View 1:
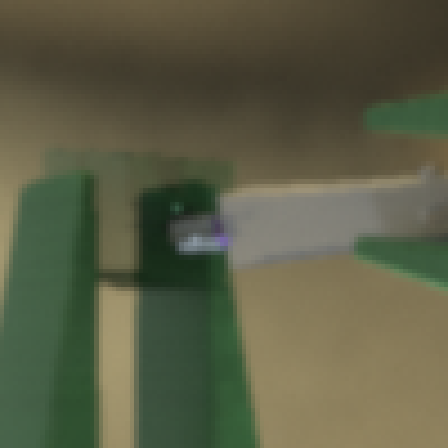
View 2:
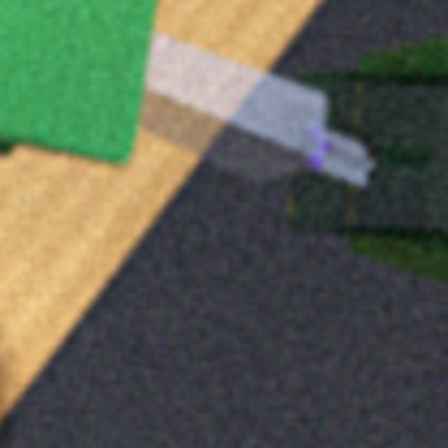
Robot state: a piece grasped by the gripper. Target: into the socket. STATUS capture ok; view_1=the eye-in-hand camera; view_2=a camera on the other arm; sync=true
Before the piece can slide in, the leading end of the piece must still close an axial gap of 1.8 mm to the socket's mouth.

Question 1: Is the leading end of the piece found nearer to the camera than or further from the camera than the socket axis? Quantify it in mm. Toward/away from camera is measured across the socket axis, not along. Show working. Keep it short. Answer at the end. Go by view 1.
View 1: tip at [178, 233], socket at [180, 223]
View 2: tip at [359, 168], socket at [359, 154]
Let g be the gap along the axis, d the offset away from view 1's camera, and s the offset downward in view 1
s ≈ 1.3 mm
In view 1 it looks -0.1 mm out along the axis: 0.55 g + 0.84 d - 0.01 s = -0.1
In view 2 it looks 1.4 mm across the axis (down is positive): -1.0 d + 0.08 s = 1.4
Solving: g = 1.8 mm, d = -1.3 mm
=> Nearer, 1.3 mm
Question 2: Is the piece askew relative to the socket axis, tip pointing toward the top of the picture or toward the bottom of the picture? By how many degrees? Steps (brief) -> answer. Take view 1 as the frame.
Tip at [178, 233]
30 mm back along its center line: [377, 214]
If it were straight, that would be at [332, 256]
The difference has a component of 49.3 px toward the top of the picture
At about 9.28 px/mm, that's 49.3 / 9.28 = 5.3 mm
Its back end leans asin(5.3 / 30) = 10° that way, so its tip points toward the bottom of the picture
=> Down, 10°
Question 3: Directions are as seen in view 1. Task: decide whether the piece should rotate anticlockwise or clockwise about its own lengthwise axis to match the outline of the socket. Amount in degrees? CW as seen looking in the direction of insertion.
Unclear from this view: somewhere between 26° clockwise and 2° anticlockwise. I'd look again from closer, or from another side.
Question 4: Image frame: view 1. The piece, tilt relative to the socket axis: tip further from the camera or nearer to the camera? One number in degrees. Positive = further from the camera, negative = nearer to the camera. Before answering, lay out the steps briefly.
Tip at [178, 233]
30 mm back along its center line: [377, 214]
If it were straight, that would be at [332, 256]
The difference has a component of 46.3 px further from the camera
At about 7.1 px/mm, that's 46.3 / 7.1 = 6.5 mm
Its back end leans asin(6.5 / 30) = 13° that way, so its tip points nearer to the camera
=> -13
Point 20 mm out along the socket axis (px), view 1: [276, 237]
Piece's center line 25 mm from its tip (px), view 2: [178, 93]
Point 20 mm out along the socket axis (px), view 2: [241, 147]
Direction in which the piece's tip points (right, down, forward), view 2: [0.72, 0.24, 0.65]
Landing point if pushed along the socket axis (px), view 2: [368, 168]
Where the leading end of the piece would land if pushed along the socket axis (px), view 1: [170, 232]
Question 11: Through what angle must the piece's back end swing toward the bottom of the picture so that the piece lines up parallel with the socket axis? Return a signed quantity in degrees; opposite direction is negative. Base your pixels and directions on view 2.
+13
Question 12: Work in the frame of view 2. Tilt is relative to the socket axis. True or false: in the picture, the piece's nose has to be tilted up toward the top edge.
True
